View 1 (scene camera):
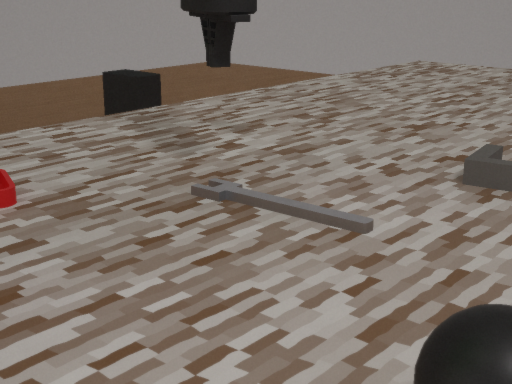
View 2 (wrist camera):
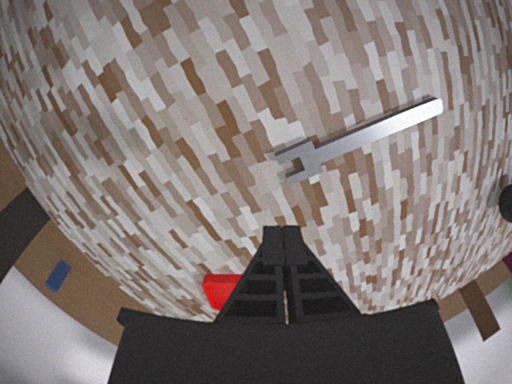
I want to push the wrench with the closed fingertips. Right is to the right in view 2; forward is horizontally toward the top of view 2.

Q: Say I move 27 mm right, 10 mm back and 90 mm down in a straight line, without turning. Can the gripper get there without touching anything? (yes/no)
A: yes
